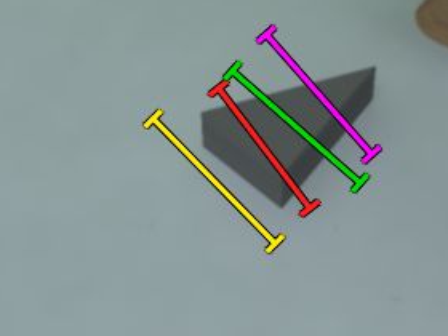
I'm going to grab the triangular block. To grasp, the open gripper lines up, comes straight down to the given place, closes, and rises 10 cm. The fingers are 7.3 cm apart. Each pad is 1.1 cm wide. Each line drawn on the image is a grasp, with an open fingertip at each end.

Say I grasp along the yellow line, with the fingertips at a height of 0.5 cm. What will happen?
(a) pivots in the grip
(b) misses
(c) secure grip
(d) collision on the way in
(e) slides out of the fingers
b
